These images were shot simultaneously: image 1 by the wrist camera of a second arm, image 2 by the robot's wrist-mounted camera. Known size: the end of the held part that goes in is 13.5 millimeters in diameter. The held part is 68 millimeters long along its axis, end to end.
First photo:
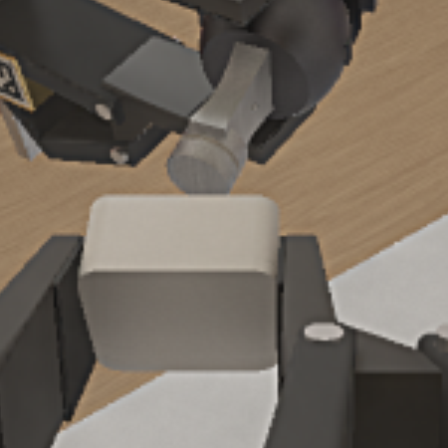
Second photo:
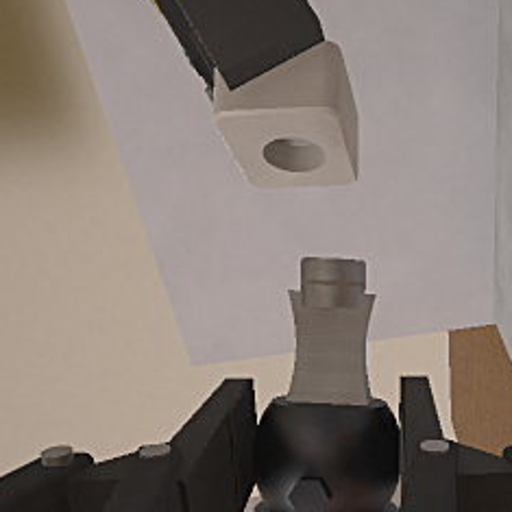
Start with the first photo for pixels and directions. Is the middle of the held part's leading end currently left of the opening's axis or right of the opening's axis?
left
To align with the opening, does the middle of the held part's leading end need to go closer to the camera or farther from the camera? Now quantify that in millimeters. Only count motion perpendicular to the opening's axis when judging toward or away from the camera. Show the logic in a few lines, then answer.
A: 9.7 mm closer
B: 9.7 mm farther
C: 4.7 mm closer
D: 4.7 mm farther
The first photo: tip at (196, 179), opening at (196, 249)
The second photo: tip at (333, 259), opening at (294, 155)
Let g be the gap along the axis, d the offset away from the first photo's camera, and s the offset to the right in the first photo
s ≈ -1.1 mm
In the first photo it looks 13.5 mm out along the axis: 0.76 g - 0.65 d = 13.5
In the second photo it looks 8.5 mm across the axis (right is positive): 0.92 d + 0.38 s = 8.5
Solving: g = 26.1 mm, d = 9.7 mm
So: A
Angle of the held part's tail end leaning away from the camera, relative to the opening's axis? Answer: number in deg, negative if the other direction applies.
-8
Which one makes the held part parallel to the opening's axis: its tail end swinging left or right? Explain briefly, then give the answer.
Tip at (196, 179)
50 mm back along its center line: (289, 15)
If it were straight, that would be at (212, 22)
The difference has a component of 75.3 px right
At about 4.49 px/mm, that's 75.3 / 4.49 = 16.8 mm
Its tail end leans asin(16.8 / 50) = 20° that way, so its tip points left
So: left
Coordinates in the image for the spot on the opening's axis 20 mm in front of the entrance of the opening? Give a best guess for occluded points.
(204, 165)
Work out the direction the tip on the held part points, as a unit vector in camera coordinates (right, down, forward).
[-0.35, 0.75, -0.55]
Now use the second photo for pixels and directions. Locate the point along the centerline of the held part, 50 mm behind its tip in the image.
(327, 493)
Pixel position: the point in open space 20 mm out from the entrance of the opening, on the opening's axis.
(292, 240)
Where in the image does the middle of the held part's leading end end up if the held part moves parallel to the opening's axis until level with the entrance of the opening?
(335, 147)
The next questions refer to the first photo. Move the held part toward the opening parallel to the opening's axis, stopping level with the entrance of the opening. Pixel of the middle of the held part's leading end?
(186, 284)
